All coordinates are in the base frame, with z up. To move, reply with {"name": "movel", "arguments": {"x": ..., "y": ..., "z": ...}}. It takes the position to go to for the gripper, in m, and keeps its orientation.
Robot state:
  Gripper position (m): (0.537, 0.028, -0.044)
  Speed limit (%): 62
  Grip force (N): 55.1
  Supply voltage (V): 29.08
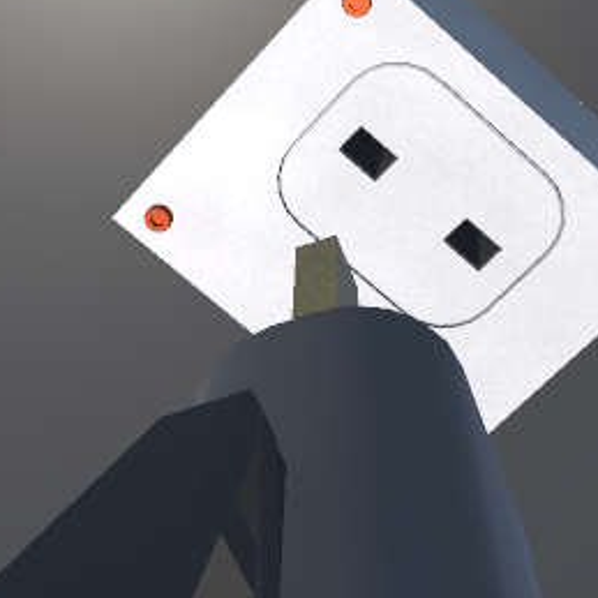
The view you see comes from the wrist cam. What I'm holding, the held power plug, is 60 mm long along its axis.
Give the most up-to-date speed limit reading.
62%
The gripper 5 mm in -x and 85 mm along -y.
{"name": "movel", "arguments": {"x": 0.532, "y": -0.057, "z": -0.044}}
